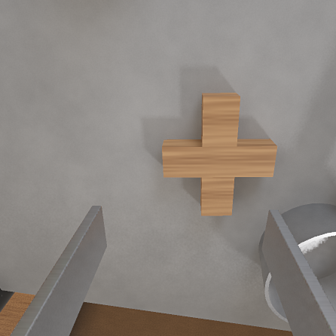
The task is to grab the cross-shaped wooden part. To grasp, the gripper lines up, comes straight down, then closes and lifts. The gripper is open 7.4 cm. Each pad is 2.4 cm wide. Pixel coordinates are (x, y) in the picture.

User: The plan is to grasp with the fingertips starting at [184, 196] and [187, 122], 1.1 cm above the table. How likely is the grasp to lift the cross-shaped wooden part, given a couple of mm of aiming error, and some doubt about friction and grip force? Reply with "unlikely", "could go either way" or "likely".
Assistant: could go either way
